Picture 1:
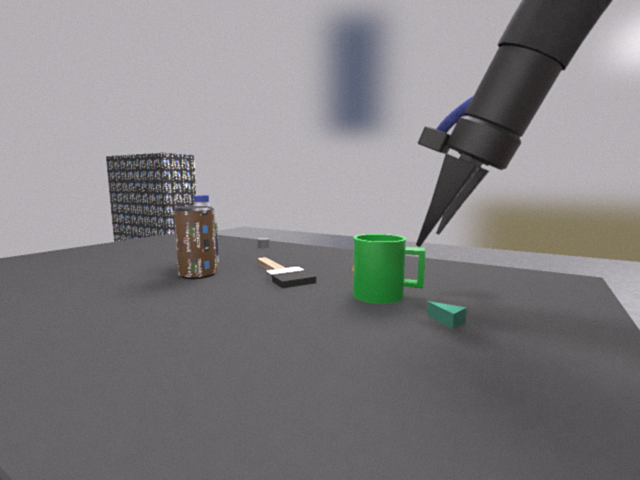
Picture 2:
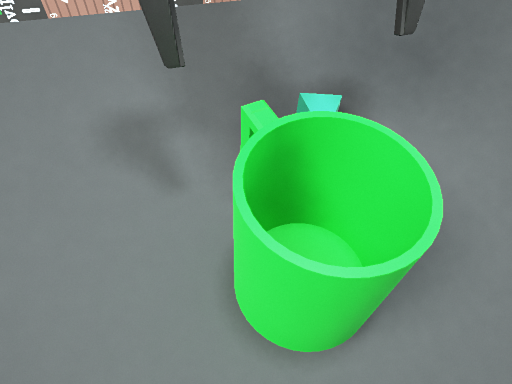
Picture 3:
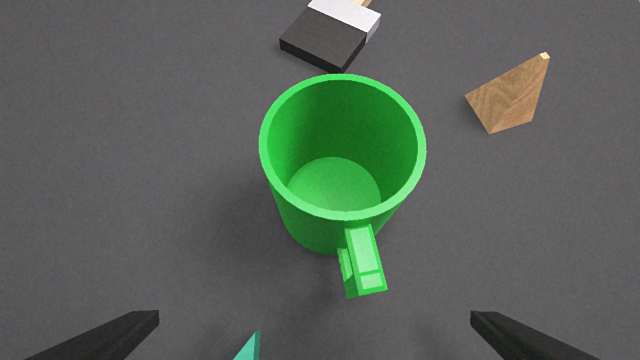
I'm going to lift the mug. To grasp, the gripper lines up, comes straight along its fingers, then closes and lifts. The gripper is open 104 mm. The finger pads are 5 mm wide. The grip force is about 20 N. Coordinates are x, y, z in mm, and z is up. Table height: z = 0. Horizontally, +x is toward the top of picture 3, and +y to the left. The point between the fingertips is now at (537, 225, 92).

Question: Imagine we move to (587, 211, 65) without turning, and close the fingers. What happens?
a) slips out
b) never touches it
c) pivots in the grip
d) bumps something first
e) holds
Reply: e

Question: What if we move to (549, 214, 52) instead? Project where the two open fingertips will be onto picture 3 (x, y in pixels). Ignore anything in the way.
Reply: (226, 288) and (447, 288)

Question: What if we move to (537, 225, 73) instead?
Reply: (181, 315) and (446, 316)

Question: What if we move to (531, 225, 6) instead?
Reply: (226, 325) and (403, 325)

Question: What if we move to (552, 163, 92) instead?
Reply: (342, 271) and (631, 272)

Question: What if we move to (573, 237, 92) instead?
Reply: (146, 212) and (419, 214)
